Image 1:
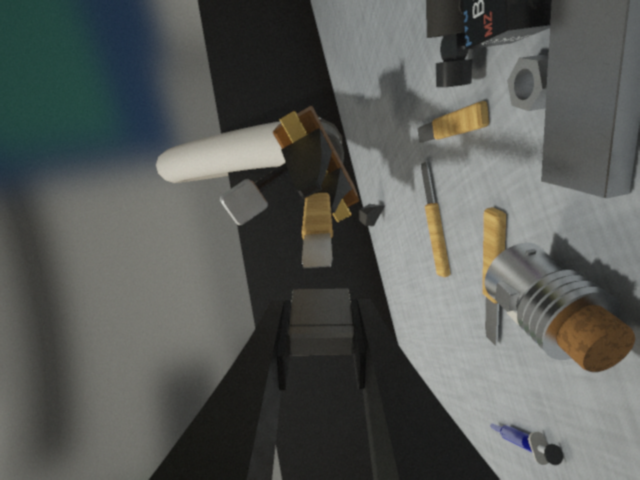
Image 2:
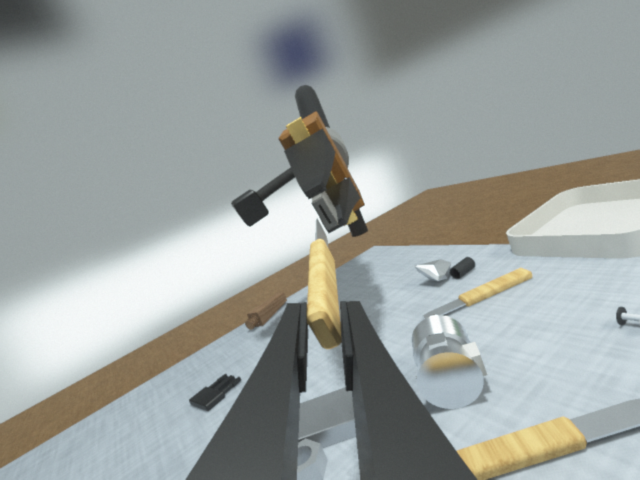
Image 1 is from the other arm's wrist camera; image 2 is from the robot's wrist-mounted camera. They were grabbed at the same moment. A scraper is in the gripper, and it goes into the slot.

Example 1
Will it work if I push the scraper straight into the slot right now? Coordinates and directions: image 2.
No. Roll the scraper 4 degrees counterclockwise, as seen from its rear end. Move the scraper 2.6 mm right and 0.5 mm farther from the camera. Then push it straight in.
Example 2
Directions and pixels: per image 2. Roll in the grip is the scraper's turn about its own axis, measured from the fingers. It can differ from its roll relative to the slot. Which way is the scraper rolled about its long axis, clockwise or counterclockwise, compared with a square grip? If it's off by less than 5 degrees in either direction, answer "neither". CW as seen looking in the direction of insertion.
Counterclockwise
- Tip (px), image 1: (317, 266)
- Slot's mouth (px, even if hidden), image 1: (320, 298)
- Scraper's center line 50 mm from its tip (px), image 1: (317, 229)
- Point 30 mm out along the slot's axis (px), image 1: (320, 266)
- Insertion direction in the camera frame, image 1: [0.02, 0.38, -0.92]
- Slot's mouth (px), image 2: (324, 214)
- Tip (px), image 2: (321, 226)
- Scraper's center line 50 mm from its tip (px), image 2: (322, 259)
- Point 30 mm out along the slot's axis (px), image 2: (325, 229)
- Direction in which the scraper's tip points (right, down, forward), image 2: [-0.02, -0.38, 0.93]
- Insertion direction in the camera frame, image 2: [-0.02, -0.38, 0.93]
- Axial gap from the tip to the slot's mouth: 25.3 mm
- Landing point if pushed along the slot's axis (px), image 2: (321, 213)
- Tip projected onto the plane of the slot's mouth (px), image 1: (316, 293)
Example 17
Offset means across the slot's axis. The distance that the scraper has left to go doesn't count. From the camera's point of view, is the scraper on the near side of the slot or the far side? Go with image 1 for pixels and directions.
The near side.
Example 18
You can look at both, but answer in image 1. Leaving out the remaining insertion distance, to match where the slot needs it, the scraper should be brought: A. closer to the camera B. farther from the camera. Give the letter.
B
